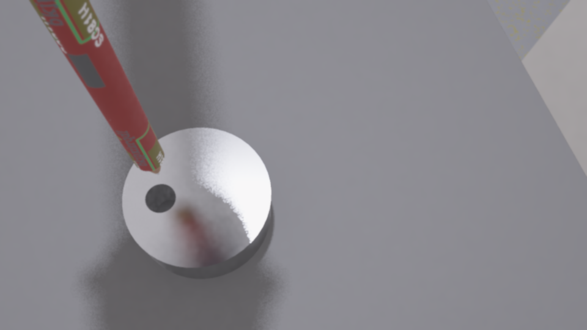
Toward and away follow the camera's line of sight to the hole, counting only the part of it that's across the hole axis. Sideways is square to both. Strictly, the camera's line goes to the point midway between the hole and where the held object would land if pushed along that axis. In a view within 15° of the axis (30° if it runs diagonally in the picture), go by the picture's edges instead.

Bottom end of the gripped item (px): (158, 173)
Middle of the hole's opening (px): (160, 198)
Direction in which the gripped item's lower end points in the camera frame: [-0.02, 0.40, 0.91]
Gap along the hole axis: 23.9 mm
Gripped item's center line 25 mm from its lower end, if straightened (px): (146, 152)
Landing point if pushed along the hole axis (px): (167, 190)
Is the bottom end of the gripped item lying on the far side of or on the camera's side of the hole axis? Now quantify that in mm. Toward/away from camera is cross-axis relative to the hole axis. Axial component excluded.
1.6 mm to the far side
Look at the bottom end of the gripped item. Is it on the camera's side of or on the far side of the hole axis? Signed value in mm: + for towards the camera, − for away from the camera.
-1.6
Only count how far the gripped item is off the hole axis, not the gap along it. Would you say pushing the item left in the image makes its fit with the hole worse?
No
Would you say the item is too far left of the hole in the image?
No
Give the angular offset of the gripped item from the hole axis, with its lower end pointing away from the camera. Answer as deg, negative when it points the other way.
-2
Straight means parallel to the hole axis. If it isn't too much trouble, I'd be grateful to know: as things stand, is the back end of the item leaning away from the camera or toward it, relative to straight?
Away
